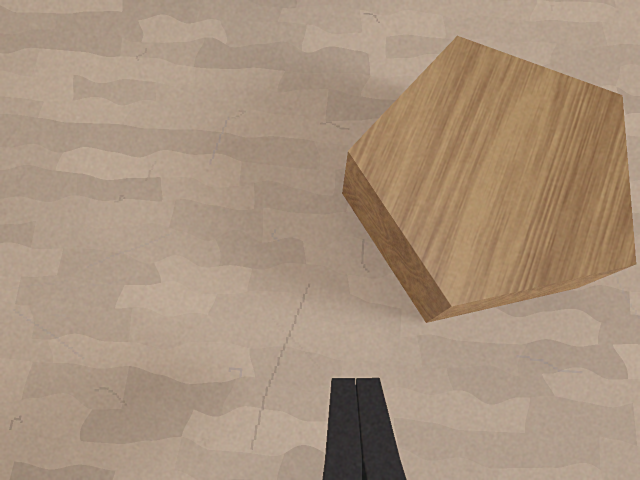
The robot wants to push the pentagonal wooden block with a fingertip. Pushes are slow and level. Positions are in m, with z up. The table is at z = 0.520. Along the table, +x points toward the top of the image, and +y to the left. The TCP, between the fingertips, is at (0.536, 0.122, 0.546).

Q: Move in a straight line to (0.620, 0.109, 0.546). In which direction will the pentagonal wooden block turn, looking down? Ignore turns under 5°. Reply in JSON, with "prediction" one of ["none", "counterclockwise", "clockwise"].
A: {"prediction": "clockwise"}

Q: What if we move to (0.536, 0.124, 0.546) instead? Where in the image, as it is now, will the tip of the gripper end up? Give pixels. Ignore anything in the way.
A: (345, 398)
